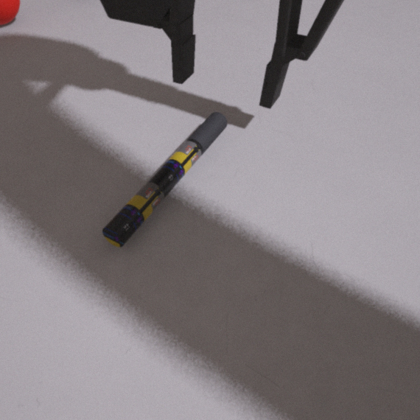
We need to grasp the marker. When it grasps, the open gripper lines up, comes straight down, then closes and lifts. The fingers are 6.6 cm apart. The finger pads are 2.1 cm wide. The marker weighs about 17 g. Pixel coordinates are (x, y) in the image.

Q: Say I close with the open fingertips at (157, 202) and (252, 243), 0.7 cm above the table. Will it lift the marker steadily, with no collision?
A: No
